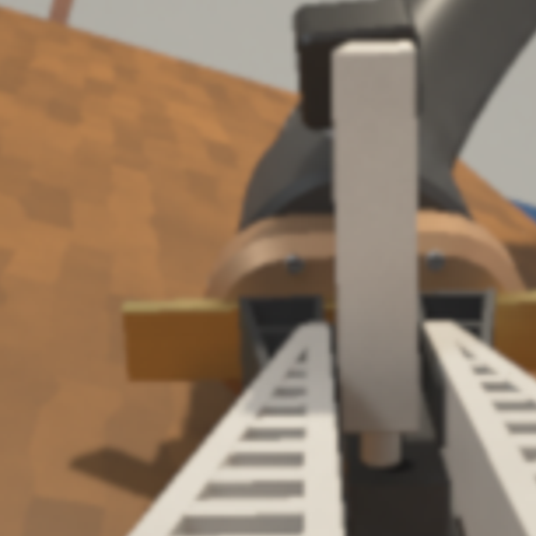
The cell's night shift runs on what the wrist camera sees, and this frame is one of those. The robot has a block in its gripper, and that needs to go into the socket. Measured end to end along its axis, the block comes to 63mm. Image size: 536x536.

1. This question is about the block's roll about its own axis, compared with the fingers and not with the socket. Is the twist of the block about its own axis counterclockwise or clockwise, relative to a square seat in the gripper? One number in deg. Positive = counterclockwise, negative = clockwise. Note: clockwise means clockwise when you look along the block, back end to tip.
-4
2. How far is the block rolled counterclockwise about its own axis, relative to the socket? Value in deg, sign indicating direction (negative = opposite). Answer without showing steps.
-4
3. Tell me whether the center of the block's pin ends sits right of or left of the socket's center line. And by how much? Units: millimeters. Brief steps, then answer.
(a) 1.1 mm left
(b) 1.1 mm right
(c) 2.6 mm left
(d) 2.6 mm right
Tip at x=382, y=425, socket at x=389, y=428
Gap along the axis ≈ 1.3 mm
Pushed straight in, it lands at x=382, y=432
Its miss has a component of 6.7 px left
Scale that way ≈ 5.9 px/mm
Offset = 6.7 / 5.9 = 1.1 mm
=> a
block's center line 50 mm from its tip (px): x=378, y=129
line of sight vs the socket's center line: 70°
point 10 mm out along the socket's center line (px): x=388, y=372
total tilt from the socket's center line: 0°
